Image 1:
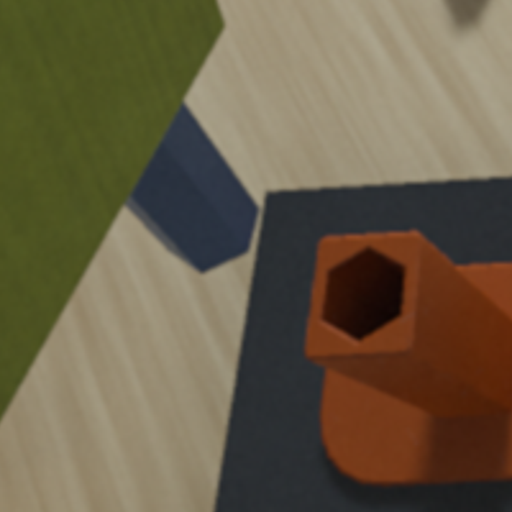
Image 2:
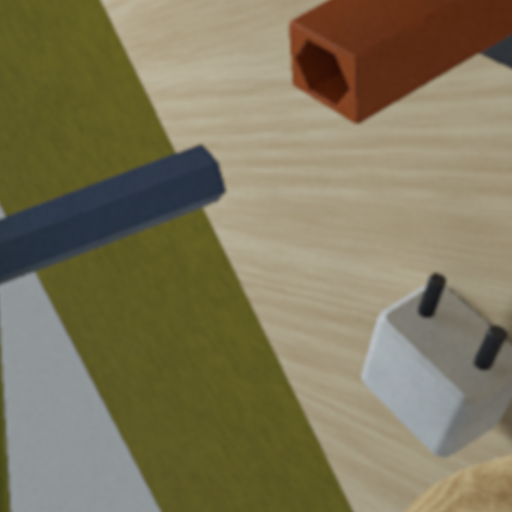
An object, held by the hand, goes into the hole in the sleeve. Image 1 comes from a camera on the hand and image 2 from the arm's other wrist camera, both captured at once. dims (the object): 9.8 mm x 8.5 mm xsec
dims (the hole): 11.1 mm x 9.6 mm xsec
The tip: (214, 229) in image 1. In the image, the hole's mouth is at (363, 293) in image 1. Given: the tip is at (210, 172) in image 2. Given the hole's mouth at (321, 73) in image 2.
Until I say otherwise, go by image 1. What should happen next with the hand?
Tilt the object's back end 5° left and 7° down in the image, pivoting on its tip. Turn it 2° counterclockwise, as seen from its back end. Move the object 0.0102 m right and 0.0028 m down in the image. Then slide it straight in.
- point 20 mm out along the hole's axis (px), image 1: (299, 252)
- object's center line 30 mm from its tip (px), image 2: (31, 240)
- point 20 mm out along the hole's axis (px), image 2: (210, 137)
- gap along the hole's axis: 0.0190 m
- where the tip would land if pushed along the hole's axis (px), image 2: (309, 115)
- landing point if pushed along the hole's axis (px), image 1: (284, 271)

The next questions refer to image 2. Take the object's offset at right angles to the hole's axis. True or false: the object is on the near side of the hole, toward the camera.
False

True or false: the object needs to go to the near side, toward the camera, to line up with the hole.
True
